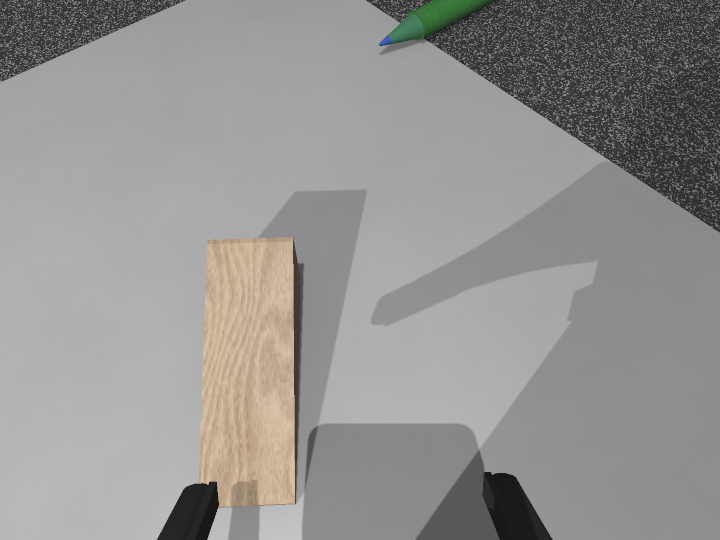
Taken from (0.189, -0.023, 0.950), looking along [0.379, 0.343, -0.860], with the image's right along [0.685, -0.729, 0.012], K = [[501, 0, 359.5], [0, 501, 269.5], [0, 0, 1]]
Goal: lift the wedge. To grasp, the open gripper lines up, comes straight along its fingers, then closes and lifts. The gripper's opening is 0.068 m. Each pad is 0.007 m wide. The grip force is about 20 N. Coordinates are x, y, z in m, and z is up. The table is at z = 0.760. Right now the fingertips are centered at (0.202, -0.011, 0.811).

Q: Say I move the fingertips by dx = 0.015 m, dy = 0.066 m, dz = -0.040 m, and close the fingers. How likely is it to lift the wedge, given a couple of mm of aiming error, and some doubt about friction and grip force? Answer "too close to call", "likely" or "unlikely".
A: likely

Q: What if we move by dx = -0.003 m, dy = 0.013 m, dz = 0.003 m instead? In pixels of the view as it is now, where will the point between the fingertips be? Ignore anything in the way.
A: (306, 458)

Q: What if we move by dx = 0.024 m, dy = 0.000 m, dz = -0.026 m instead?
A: (402, 440)
